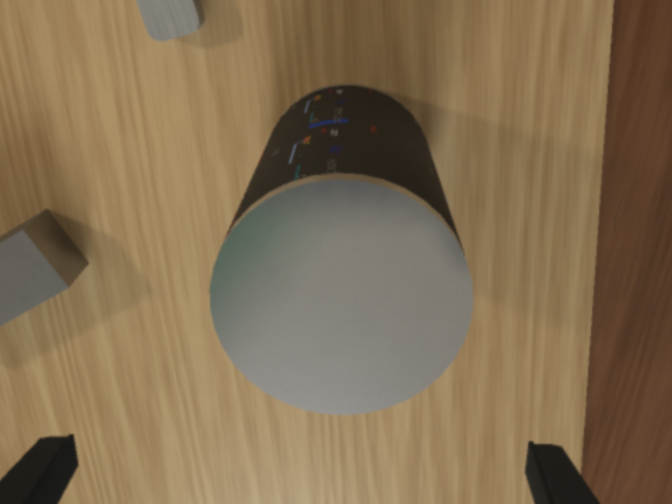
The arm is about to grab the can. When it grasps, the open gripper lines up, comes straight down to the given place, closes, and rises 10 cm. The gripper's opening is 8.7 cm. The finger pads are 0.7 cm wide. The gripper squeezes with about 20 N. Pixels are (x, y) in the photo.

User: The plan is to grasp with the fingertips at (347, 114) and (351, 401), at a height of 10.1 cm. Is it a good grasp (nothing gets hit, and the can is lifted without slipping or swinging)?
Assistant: Yes.
